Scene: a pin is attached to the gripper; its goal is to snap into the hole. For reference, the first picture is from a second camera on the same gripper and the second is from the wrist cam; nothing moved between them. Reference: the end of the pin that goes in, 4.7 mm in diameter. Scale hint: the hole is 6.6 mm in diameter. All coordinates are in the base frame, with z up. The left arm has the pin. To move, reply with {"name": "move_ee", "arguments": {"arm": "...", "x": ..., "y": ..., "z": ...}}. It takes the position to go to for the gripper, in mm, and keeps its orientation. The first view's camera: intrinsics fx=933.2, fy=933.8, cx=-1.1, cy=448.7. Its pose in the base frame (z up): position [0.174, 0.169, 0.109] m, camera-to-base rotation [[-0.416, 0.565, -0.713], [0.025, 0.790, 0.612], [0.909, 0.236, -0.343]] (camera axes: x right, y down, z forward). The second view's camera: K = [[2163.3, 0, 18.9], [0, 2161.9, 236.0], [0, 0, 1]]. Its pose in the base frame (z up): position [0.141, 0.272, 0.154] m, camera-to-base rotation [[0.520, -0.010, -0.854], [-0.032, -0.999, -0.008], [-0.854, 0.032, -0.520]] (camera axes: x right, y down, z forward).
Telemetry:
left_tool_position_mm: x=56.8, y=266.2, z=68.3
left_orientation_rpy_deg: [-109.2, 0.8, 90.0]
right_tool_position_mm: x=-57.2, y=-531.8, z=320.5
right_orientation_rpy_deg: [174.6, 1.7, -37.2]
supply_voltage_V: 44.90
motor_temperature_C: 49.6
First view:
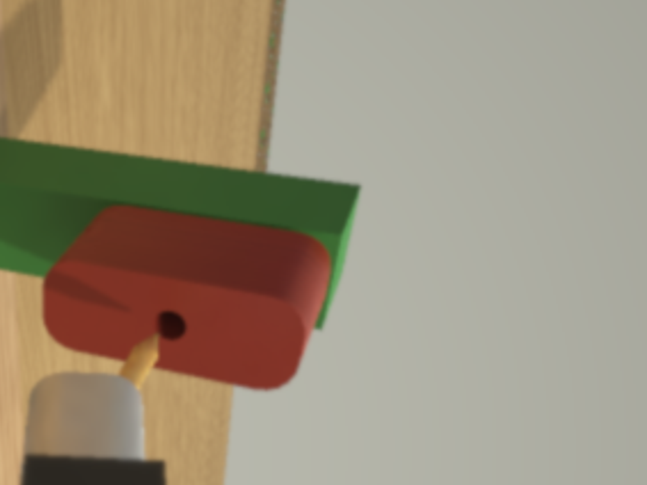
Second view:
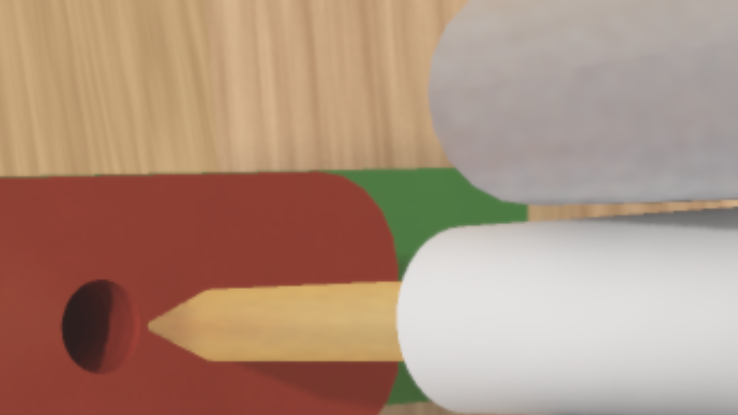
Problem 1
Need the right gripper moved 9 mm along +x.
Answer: {"name": "move_ee", "arguments": {"arm": "right", "x": -48.2, "y": -531.8, "z": 320.5}}
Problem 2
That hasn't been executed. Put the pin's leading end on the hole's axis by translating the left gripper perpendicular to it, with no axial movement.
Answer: {"name": "move_ee", "arguments": {"arm": "left", "x": 56.8, "y": 266.1, "z": 69.7}}
